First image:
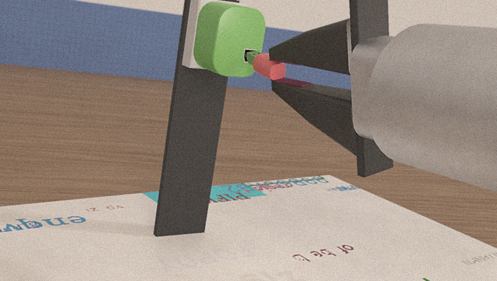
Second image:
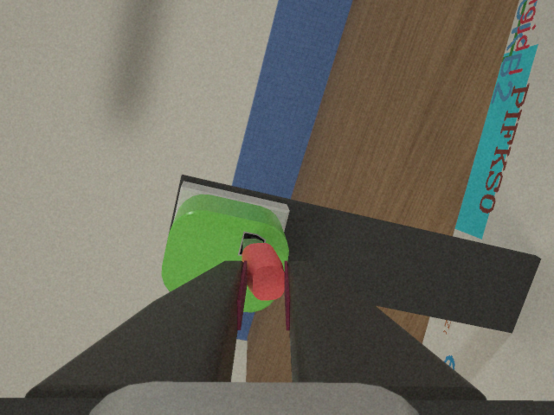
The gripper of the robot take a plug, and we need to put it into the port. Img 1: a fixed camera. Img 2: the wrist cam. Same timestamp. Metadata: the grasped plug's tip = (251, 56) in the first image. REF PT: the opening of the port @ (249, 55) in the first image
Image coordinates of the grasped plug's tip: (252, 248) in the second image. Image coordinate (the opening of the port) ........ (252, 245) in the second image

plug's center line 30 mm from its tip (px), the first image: (276, 71)
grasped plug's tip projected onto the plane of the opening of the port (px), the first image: (249, 55)
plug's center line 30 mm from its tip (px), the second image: (268, 281)

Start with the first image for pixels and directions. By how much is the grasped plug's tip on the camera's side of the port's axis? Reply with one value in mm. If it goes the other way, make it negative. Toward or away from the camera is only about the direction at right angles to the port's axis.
+0.1
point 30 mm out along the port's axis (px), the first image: (275, 64)
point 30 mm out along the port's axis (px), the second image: (256, 276)

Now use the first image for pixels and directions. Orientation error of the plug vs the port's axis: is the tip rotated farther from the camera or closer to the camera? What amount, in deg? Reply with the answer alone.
closer, 1°

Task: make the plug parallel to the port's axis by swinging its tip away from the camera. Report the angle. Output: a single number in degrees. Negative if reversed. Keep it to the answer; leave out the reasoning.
+1
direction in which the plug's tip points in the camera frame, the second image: [-0.21, -0.27, 0.94]

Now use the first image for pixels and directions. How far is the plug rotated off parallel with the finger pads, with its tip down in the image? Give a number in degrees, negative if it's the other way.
-12
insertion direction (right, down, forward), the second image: [-0.09, -0.25, 0.96]
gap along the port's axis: 2.8 mm
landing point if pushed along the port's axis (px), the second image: (252, 246)

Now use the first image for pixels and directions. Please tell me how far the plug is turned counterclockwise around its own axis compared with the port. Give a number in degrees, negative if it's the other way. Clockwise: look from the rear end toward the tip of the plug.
+14

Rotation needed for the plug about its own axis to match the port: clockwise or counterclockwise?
clockwise
